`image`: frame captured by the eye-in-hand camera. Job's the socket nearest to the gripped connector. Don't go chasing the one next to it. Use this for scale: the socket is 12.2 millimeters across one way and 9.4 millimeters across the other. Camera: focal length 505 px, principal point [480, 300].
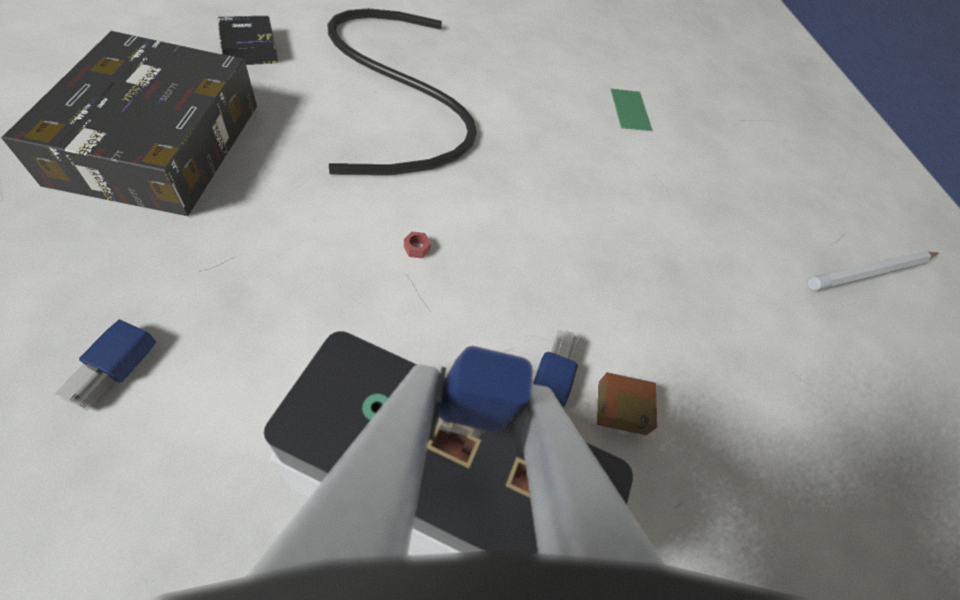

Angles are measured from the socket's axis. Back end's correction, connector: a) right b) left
b

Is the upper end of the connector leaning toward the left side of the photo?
No

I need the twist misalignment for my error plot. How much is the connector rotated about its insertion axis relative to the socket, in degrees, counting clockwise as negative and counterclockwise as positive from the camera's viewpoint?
16°

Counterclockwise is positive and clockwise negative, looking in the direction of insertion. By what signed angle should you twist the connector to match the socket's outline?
-16°

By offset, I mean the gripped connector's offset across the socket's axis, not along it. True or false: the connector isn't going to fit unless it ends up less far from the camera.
True

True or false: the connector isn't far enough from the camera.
False

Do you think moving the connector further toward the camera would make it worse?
No
